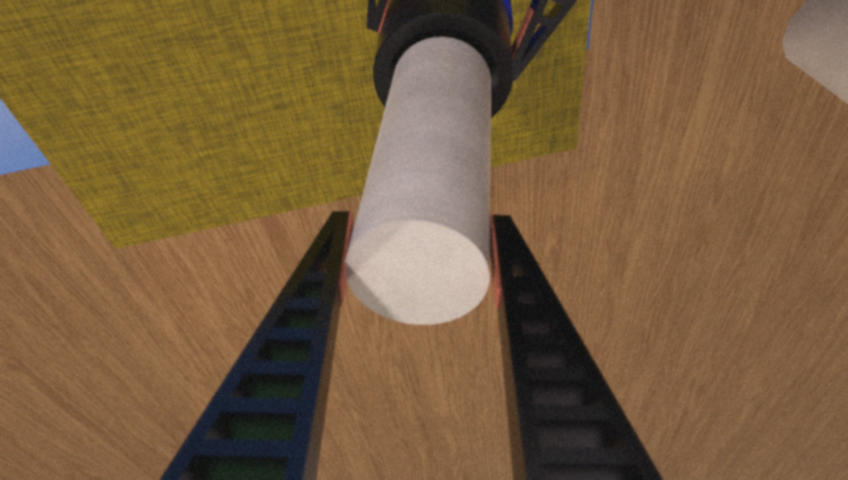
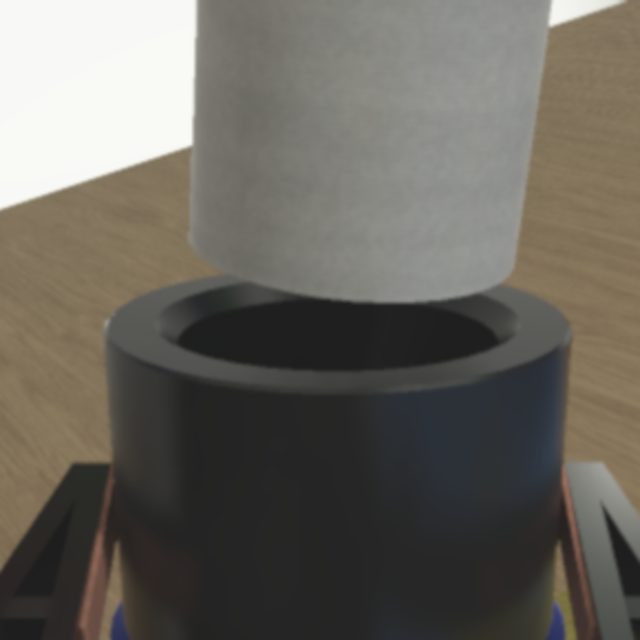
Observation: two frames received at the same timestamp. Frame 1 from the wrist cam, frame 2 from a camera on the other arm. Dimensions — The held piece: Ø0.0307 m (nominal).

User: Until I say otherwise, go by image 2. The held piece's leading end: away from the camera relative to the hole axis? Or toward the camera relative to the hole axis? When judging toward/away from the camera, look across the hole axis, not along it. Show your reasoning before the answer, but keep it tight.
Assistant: Image 2: tip at x=351, y=245, hole at x=337, y=318
Image 1: tip at x=442, y=84, hole at x=442, y=79
Let g be the gap along the axis, d the offset away from image 2's camera, and s the offset to the right in image 2
s ≈ 1.4 mm
In image 2 it looks 6.7 mm out along the axis: 0.97 g + 0.26 d = 6.7
In image 1 it looks 1.4 mm out along the axis: 0.55 g + 0.78 d - 0.28 s = 1.4
Solving: g = 7.8 mm, d = -3.2 mm
Answer: Toward
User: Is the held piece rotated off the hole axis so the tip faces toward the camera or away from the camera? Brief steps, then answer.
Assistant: If it were straight, the held piece would be seen about 78° from end-on
It's seen about 73° from end-on
Its rear end leans 78 - 73 = 5° toward the camera, so its tip points away from the camera
Answer: Away
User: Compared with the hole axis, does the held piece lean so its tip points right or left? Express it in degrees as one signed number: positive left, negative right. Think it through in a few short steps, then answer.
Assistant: Tip at x=351, y=245
20 mm back along its center line: x=371, y=23
If it were straight, that would be at x=352, y=20
The difference has a component of 18.2 px right
At about 11.37 px/mm, that's 18.2 / 11.37 = 1.6 mm
Its rear end leans asin(1.6 / 20) = 5° that way, so its tip points left
Answer: 5
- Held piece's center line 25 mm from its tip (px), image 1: x=436, y=125
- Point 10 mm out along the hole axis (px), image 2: x=337, y=216
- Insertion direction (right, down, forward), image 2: [0.00, 0.92, 0.40]
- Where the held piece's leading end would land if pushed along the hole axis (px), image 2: x=351, y=326
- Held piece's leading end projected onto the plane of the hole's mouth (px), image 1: x=442, y=70
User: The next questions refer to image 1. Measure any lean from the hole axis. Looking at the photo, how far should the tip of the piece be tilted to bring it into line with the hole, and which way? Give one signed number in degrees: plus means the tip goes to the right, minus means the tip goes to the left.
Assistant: -3°
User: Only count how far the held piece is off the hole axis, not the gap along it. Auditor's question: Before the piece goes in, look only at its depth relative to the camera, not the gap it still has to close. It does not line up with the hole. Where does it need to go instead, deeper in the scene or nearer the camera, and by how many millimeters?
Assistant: Deeper in the scene, 3.5 mm
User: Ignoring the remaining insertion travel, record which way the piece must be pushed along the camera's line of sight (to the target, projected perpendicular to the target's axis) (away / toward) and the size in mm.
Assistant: Away, 3.5 mm
